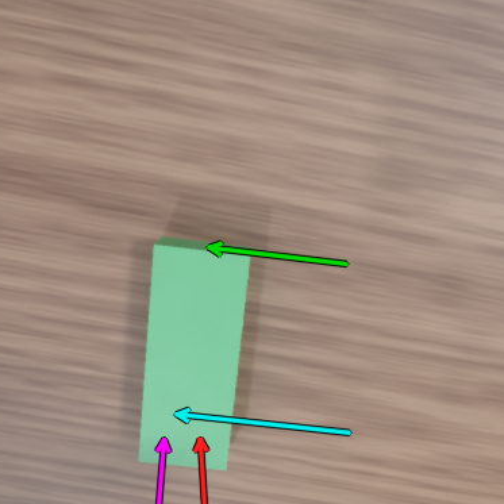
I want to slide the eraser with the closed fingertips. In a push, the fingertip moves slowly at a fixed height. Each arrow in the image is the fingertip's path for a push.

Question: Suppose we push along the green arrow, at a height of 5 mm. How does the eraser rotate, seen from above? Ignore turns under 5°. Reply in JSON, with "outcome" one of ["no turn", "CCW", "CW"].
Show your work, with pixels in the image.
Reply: The push goes from (346, 263) to (209, 247).
In the image, it goes mostly left.
The center of mass is at (194, 355).
The push's line passes above the center of mass.
Pushing left, above the center of mass, turns it counterclockwise.
Answer: {"outcome": "CCW"}
